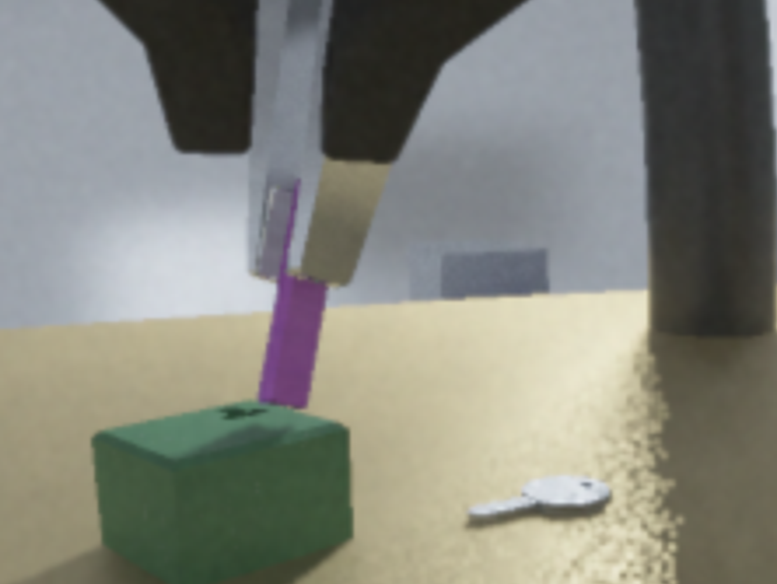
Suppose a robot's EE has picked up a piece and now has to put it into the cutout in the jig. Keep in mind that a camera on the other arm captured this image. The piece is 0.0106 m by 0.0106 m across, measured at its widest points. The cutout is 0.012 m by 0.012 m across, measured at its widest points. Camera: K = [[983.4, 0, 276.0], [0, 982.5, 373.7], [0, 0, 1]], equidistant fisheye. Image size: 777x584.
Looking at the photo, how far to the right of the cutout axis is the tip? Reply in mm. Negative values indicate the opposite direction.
+9.5

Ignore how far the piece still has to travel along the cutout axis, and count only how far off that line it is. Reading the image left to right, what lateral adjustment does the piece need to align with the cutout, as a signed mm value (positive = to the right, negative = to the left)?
-9.5 mm

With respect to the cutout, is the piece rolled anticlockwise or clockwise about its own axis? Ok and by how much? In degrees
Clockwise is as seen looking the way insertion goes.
Can't tell exactly from this view: probably between 19.0° clockwise and 18.0° anticlockwise. I'd look again from closer, or from another side.

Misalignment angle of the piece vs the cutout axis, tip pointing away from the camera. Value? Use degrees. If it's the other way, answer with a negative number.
-15.1

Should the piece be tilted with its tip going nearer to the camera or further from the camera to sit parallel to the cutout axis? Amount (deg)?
further, 15.1°

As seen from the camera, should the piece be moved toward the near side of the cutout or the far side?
far

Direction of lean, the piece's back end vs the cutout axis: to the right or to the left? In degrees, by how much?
right, 13.6°

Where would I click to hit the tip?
(275, 405)

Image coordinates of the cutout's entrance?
(236, 412)

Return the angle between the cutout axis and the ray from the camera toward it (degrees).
77.0°

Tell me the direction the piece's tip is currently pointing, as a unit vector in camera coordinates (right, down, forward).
[-0.17, 0.98, -0.08]

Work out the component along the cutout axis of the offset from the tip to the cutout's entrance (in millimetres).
4.1 mm

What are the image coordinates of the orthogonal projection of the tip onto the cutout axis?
(235, 395)

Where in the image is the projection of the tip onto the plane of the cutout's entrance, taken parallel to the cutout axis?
(276, 422)

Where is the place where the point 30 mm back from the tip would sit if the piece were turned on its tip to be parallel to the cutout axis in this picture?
(268, 277)
